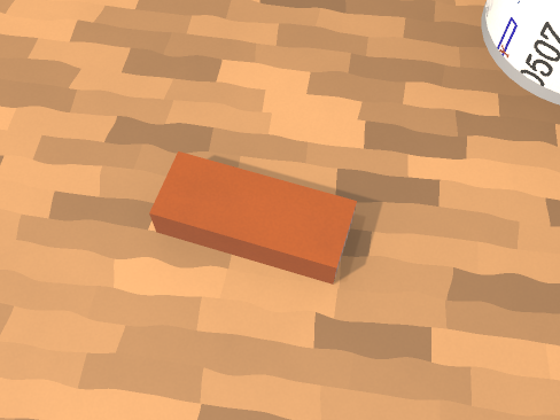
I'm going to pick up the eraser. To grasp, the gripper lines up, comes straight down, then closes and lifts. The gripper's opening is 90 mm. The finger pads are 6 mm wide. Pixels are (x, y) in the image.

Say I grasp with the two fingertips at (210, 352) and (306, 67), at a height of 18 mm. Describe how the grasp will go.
The fingers miss it, and close on air.
